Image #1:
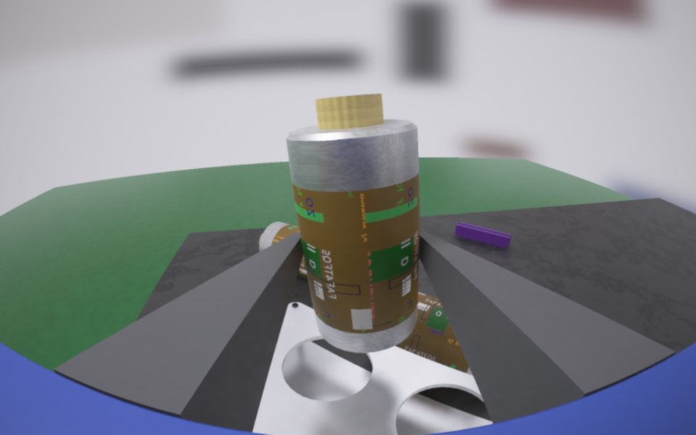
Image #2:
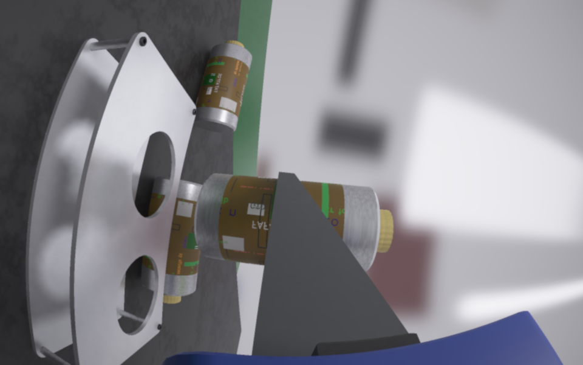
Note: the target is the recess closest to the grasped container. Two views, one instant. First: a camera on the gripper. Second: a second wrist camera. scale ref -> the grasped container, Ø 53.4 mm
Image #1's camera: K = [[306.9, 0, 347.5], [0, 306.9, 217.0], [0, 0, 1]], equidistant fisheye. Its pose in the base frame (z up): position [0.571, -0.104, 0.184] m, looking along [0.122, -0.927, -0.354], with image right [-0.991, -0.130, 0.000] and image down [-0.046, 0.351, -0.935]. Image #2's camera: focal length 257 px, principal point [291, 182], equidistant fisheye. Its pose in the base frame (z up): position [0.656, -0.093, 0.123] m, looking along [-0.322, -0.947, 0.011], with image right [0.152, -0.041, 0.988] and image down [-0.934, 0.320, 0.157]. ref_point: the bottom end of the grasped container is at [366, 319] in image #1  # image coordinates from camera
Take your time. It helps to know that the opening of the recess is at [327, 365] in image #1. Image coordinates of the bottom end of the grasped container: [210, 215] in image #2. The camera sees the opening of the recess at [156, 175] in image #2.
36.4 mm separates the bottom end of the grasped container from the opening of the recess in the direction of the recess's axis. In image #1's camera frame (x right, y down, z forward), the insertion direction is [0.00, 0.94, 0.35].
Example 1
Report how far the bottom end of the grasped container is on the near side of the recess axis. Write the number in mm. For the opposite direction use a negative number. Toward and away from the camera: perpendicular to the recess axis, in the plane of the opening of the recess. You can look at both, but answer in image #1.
-0.9
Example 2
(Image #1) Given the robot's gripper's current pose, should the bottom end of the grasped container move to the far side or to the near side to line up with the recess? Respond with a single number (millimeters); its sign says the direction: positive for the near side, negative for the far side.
0.9
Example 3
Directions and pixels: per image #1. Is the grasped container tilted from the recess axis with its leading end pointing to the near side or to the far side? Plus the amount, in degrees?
1° to the far side
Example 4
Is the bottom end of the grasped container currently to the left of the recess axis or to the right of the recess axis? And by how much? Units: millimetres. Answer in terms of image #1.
22.6 mm right
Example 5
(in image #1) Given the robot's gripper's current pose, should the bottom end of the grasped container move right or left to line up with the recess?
left
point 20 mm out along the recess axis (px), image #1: [325, 342]
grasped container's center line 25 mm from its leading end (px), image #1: [363, 281]
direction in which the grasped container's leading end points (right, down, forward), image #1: [0.09, 0.92, 0.38]
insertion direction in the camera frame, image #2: [-0.99, -0.16, -0.01]
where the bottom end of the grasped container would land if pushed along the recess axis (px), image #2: [160, 204]
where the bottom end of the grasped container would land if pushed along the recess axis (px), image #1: [364, 363]
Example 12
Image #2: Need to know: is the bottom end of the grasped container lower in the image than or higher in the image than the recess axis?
lower
